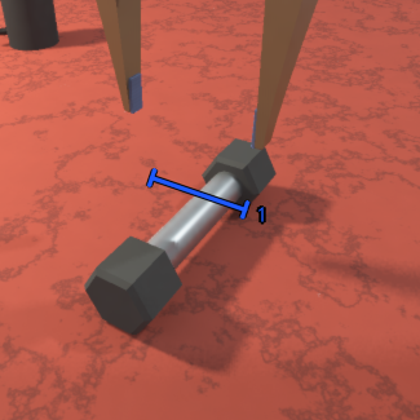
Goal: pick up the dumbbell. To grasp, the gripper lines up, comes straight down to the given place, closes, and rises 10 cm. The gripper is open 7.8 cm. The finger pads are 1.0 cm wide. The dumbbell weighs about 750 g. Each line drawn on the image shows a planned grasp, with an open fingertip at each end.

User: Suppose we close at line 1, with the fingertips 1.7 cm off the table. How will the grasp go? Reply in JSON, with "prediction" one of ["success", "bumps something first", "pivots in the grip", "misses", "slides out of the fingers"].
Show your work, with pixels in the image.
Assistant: Open fingertips: [151, 177] and [244, 209]
Way in: clear.
The fingers overlap it by 1.5 cm from their tips.
Width at the pads: 2.5 cm
Once gripped, the pads press on it about 10° from head-on.
Weight: about 750 g
Center of mass: [193, 222], 3.4 cm horizontally from the middle of where it's gripped
That's more twist than the pads can resist.
Answer: {"prediction": "pivots in the grip"}
